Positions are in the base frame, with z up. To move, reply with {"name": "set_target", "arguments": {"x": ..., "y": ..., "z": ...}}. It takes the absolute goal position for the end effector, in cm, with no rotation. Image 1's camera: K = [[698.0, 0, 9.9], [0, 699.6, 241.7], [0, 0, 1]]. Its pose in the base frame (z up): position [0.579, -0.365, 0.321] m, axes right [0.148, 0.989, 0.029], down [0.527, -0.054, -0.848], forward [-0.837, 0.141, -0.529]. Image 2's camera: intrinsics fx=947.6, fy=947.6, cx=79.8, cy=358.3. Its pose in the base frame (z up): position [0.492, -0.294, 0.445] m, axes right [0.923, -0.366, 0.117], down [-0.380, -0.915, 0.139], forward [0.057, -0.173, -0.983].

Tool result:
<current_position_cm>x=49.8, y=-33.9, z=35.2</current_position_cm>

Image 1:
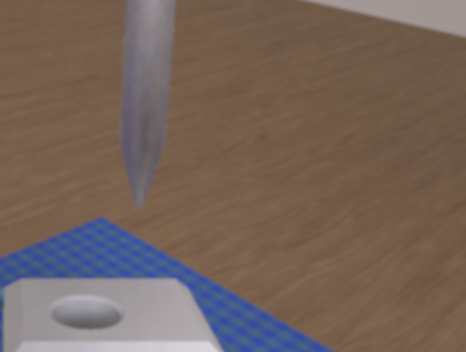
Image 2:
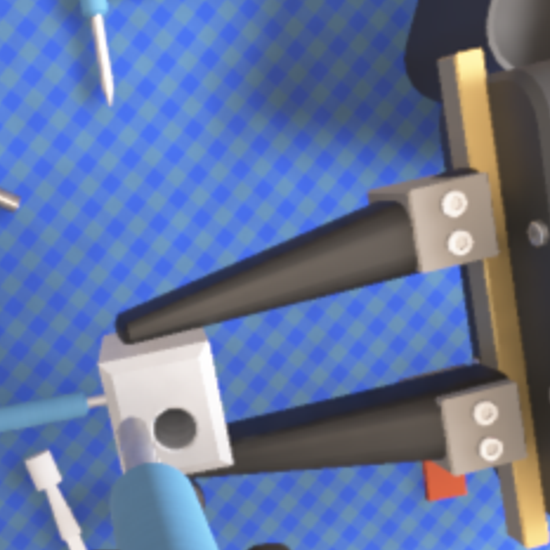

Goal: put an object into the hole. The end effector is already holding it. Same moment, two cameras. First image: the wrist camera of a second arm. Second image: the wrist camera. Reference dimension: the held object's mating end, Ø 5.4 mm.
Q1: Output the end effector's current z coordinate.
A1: 35.2 cm
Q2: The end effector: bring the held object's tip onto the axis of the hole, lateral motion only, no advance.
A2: {"name": "set_target", "arguments": {"x": 50.4, "y": -34.7, "z": 35.3}}
